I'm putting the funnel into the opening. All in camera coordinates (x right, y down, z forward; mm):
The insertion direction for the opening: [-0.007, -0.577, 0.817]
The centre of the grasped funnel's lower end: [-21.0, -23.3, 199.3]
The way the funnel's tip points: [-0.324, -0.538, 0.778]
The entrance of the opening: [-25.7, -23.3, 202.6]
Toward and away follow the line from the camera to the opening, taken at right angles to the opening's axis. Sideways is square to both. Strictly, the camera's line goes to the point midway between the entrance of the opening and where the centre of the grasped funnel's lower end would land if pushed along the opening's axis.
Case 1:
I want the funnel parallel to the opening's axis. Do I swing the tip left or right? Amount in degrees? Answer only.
right, 18°
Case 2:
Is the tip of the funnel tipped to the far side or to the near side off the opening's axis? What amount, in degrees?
far side, 5°
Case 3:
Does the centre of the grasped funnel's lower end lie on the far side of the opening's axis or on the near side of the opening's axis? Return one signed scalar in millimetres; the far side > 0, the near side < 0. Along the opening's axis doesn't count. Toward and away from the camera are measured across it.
-3
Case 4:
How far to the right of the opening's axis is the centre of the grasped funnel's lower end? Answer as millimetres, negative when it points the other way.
4
